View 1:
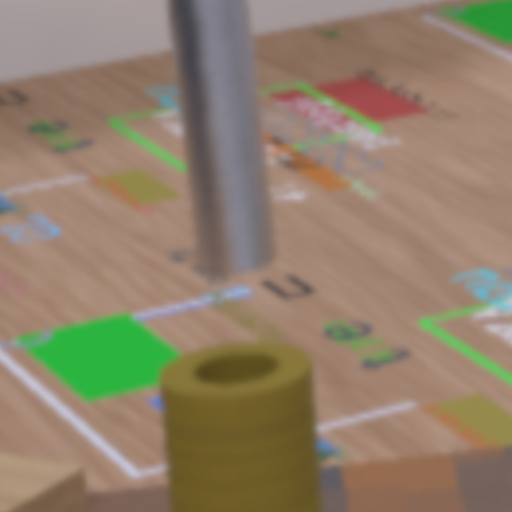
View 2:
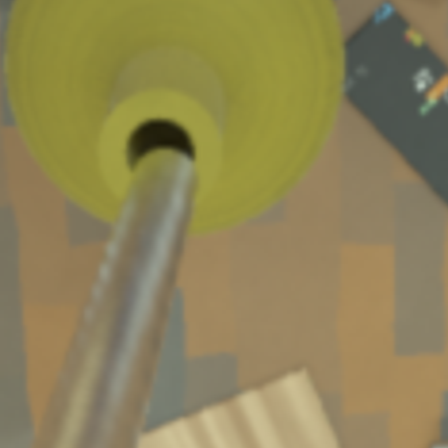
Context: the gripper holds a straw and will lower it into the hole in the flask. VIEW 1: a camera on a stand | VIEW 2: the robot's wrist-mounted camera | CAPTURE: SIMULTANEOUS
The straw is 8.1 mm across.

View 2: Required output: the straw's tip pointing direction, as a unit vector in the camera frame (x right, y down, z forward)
[0.04, -0.45, 0.89]
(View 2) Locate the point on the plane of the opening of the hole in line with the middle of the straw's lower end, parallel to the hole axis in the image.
(168, 160)
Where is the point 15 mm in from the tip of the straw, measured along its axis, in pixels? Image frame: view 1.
(221, 121)
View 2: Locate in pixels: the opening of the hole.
(160, 153)
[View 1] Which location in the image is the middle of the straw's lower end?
(237, 260)
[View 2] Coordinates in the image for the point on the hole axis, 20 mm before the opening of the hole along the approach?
(153, 191)
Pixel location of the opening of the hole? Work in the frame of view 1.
(235, 368)
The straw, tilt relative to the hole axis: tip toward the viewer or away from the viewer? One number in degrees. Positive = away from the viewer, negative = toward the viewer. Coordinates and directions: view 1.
+0.4
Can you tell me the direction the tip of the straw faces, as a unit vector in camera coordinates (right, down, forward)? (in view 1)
[0.07, 0.97, 0.21]
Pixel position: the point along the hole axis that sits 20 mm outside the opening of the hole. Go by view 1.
(221, 183)
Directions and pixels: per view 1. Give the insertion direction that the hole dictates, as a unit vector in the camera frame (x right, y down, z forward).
[0.03, 0.98, 0.20]
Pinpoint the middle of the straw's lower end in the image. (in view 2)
(165, 182)
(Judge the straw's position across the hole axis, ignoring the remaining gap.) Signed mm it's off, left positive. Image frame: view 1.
-1.0 mm
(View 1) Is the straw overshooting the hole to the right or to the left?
right
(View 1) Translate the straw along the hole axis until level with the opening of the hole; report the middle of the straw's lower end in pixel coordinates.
(246, 370)
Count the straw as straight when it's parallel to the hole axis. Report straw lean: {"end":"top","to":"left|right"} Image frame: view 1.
{"end":"top","to":"left"}
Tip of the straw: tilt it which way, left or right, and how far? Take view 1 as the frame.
2.2° to the left
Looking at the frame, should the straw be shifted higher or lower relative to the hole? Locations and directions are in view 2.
Higher
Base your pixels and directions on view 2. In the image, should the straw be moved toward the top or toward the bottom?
Top
